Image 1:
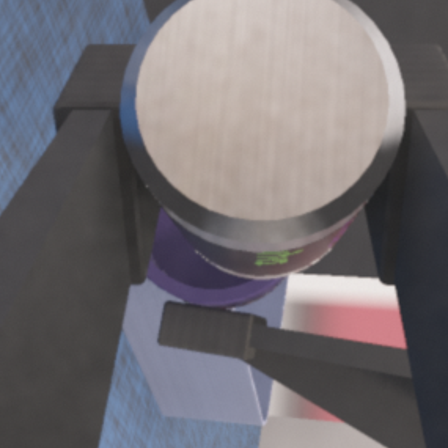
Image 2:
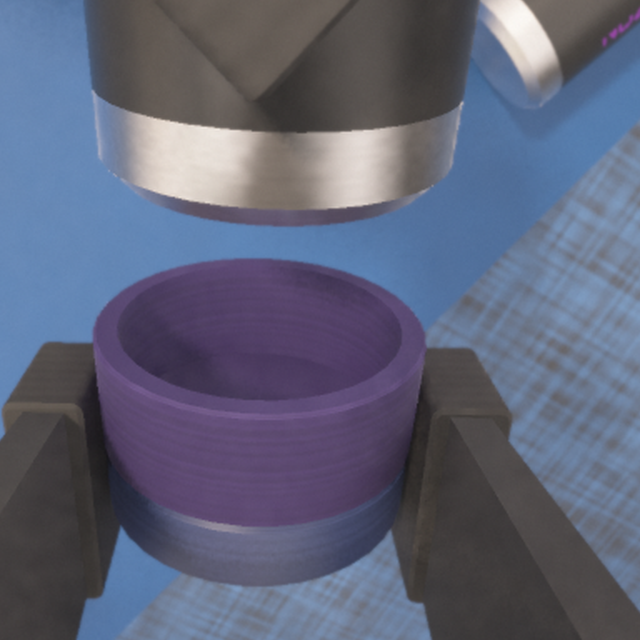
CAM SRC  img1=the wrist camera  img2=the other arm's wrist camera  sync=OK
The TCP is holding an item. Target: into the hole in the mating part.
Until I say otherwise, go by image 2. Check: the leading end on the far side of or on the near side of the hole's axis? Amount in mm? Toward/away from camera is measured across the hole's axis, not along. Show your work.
Leading end at (274, 171), hole at (260, 323)
Gap along the axis ≈ 19.7 mm
Pushed straight in, it lands at (267, 364)
Its miss has a component of 41.3 px to the near side
Scale that way ≈ 4.52 px/mm
Offset = 41.3 / 4.52 = 9.1 mm
=> Near side, 9.1 mm
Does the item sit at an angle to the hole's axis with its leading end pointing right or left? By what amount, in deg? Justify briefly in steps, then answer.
Leading end at (274, 171)
10 mm back along its center line: (278, 45)
If it were straight, that would be at (278, 45)
The difference has a component of 0.0 px right
At about 12.41 px/mm, that's 0.0 / 12.41 = 0.0 mm
Its back end leans asin(0.0 / 10) = 0° that way
=> 0°
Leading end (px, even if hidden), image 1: (262, 188)
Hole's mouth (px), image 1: (214, 205)
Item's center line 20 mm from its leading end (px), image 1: (262, 159)
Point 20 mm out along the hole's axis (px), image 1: (207, 184)
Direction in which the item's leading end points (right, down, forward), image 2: [-0.03, 0.80, 0.60]
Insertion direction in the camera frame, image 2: [-0.03, 0.80, 0.60]
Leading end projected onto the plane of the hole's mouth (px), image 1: (262, 208)
